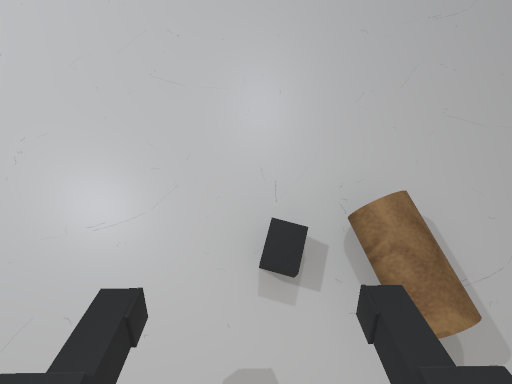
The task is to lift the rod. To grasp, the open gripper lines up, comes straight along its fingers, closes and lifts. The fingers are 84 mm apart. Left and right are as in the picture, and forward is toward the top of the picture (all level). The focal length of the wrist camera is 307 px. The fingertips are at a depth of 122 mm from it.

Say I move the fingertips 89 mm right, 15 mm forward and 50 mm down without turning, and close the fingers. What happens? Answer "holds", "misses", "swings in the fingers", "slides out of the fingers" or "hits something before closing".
holds

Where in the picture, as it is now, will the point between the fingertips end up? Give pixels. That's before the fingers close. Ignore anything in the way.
(408, 276)
